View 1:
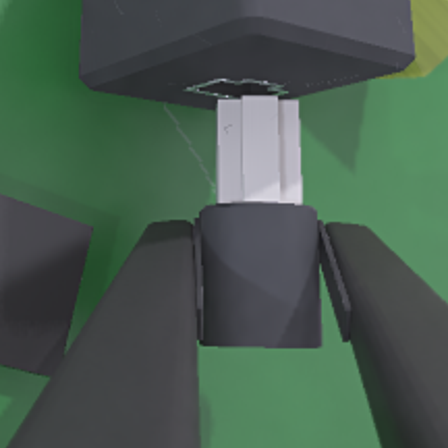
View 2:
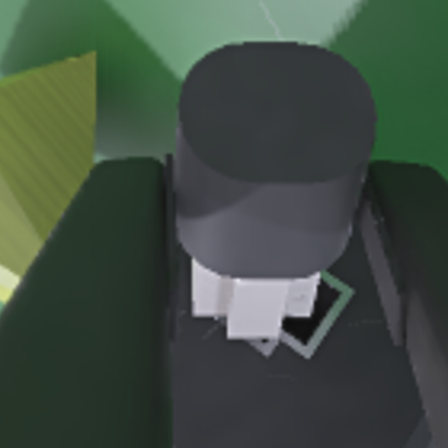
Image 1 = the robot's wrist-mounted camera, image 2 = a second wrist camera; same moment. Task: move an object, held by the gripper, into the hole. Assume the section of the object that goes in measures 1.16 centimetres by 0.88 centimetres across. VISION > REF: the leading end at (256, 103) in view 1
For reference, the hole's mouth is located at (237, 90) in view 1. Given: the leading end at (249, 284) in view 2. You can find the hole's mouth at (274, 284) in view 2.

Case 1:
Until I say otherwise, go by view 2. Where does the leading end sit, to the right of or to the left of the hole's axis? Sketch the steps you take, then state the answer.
Leading end at (249, 284), hole at (274, 284)
Gap along the axis ≈ 2.1 mm
Pushed straight in, it lands at (248, 293)
Its miss has a component of 24.5 px to the left
Scale that way ≈ 9.9 px/mm
Offset = 24.5 / 9.9 = 2.5 mm
So: Left
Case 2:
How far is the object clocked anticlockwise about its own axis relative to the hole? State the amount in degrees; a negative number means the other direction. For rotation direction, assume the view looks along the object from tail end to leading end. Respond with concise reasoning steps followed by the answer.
Across its leading end, its midline runs from (192, 283) to (307, 284)
Matched to the hole, that would run from (203, 250) to (298, 319)
So it's rolled about 37° anticlockwise
So: +37
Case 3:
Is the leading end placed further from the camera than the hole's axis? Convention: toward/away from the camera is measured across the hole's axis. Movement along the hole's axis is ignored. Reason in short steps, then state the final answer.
View 2: leading end at (249, 284), hole at (274, 284)
View 1: leading end at (256, 103), hole at (237, 90)
Let g be the gap along the axis, d the offset away from view 2's camera, and s the offset to the right in view 2
s ≈ -2.5 mm
In view 2 it looks -0.5 mm out along the axis: 0.43 g + 0.9 d + 0.02 s = -0.5
In view 1 it looks 1.9 mm out along the axis: 0.97 g + 0.22 d - 0.06 s = 1.9
Solving: g = 2.2 mm, d = -1.5 mm
So: No
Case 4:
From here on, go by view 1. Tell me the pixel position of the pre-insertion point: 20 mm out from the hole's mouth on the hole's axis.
(240, 229)
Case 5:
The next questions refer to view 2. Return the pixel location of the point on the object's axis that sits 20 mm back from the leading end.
(265, 186)
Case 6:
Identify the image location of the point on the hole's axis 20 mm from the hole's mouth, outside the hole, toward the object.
(290, 186)
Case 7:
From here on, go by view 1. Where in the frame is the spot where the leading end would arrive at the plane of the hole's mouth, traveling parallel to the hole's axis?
(255, 89)
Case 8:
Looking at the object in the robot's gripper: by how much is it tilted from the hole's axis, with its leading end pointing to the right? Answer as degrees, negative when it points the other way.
+1
